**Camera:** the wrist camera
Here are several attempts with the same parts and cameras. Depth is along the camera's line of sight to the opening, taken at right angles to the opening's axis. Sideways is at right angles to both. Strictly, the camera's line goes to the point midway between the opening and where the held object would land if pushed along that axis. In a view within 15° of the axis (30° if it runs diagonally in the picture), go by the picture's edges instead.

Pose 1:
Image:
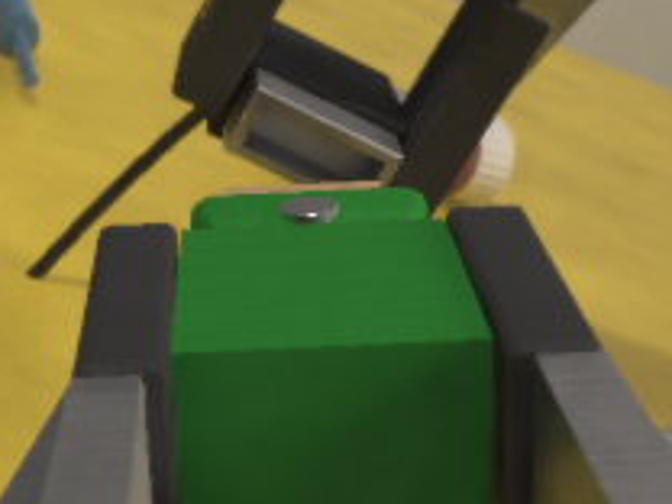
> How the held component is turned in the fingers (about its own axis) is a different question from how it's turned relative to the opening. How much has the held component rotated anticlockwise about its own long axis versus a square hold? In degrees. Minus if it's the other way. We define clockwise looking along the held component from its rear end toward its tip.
0

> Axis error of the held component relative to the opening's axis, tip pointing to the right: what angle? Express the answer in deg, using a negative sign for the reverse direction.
1

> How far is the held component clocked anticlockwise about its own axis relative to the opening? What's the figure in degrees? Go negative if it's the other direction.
30

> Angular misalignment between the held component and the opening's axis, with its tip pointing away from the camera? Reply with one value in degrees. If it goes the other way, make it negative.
1

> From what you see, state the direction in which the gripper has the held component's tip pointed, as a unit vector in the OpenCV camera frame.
[0.01, -0.25, 0.97]

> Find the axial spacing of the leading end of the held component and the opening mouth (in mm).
23

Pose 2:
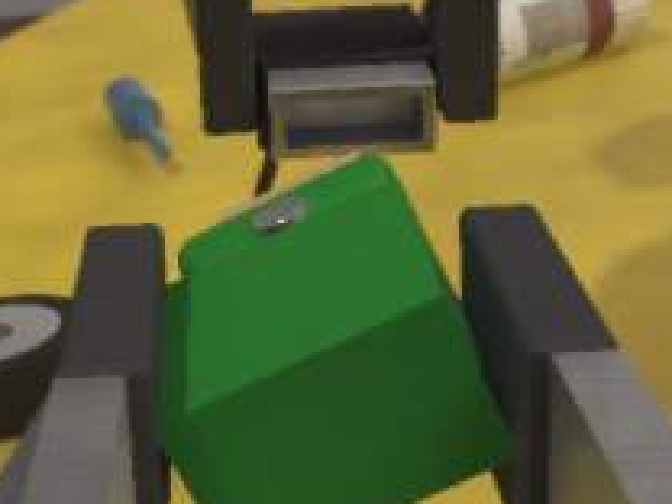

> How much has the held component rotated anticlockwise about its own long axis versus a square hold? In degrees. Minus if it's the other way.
24

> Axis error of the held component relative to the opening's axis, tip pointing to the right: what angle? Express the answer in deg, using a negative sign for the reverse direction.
0

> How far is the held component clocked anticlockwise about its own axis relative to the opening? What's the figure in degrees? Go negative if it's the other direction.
24

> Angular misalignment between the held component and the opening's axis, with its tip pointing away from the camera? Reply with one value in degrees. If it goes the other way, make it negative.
0

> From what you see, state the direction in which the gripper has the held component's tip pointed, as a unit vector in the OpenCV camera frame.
[-0.01, -0.27, 0.96]

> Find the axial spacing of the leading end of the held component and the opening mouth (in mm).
24

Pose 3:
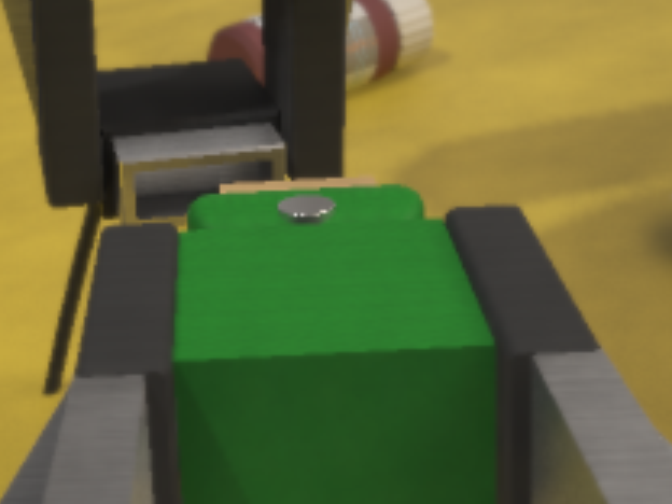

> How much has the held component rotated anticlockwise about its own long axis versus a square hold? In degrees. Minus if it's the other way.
0

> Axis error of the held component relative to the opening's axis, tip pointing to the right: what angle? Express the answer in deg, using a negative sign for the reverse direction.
8

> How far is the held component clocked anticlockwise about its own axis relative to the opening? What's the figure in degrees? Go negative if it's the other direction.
0

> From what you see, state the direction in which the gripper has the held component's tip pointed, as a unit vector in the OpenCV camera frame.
[-0.01, -0.27, 0.96]

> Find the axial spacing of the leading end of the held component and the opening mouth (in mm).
20

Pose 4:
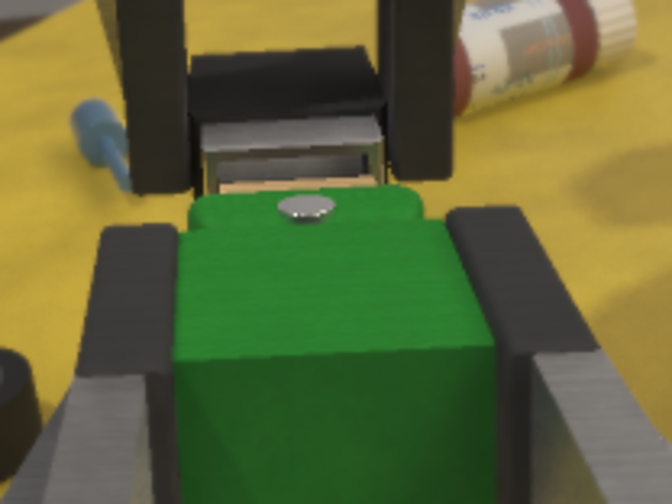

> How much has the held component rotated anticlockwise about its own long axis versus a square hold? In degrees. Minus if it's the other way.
0

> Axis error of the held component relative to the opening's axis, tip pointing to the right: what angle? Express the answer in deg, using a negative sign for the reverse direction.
0

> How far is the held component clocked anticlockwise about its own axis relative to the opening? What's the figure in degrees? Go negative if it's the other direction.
0

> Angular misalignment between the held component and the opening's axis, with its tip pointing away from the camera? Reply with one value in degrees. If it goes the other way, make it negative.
0

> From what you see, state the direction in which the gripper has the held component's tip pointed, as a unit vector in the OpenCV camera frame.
[-0.01, -0.27, 0.96]

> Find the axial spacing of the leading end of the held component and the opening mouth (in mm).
7

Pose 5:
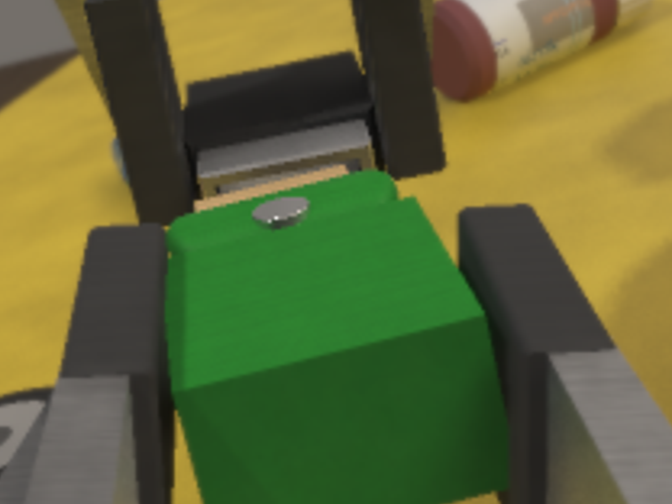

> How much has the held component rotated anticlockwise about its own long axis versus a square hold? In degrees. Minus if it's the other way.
10

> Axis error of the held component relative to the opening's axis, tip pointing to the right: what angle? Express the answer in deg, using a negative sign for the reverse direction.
-4

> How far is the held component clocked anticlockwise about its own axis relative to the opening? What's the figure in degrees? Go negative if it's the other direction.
2

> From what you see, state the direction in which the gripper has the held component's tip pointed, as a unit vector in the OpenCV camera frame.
[-0.07, -0.26, 0.96]

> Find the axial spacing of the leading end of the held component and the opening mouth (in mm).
11

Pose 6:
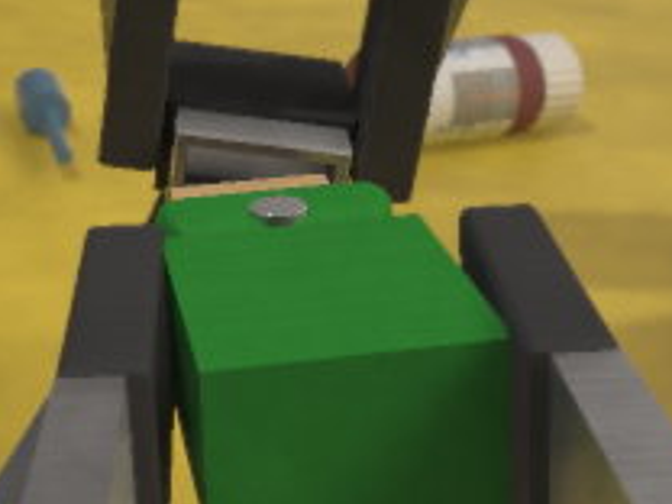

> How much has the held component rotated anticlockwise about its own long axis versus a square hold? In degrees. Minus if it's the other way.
0

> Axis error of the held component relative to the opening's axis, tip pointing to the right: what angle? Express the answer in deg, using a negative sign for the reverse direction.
-8

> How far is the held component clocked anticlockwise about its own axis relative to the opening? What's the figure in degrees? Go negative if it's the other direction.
11

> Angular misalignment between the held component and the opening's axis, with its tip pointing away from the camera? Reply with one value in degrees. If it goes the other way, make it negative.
-1

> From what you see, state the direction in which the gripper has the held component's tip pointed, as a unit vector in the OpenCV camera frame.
[-0.14, -0.27, 0.95]

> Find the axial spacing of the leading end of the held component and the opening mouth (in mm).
10

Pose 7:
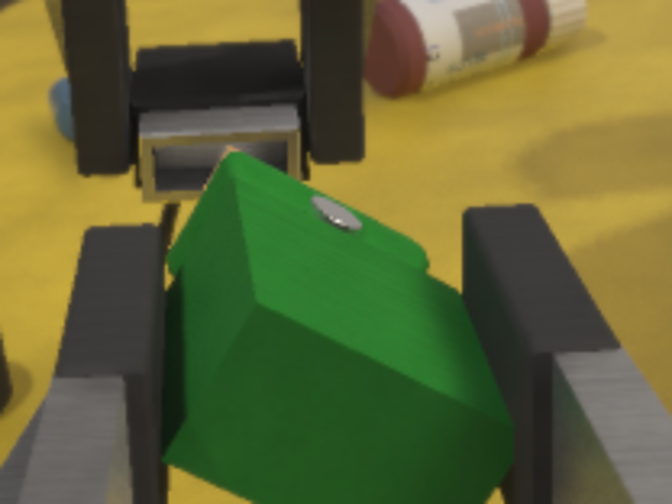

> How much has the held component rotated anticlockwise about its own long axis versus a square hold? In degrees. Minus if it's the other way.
-32

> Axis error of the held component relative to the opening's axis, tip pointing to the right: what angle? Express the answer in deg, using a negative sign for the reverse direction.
-3

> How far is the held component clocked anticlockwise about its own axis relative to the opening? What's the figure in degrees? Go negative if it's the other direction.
-32

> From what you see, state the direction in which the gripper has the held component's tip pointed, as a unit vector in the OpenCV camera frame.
[-0.05, -0.29, 0.96]

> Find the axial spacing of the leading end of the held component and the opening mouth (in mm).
27

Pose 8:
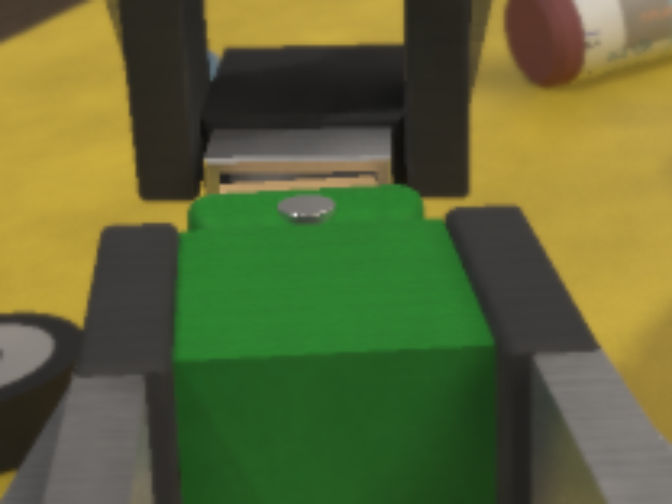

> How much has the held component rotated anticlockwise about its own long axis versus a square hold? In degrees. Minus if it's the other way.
0

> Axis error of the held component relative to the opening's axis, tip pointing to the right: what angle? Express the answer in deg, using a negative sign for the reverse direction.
-6

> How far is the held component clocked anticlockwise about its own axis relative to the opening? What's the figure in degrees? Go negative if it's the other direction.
0

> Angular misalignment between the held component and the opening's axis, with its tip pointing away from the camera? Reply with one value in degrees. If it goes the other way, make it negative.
4

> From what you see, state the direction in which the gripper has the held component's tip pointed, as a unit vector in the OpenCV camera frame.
[-0.01, -0.27, 0.96]

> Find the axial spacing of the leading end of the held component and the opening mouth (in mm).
1
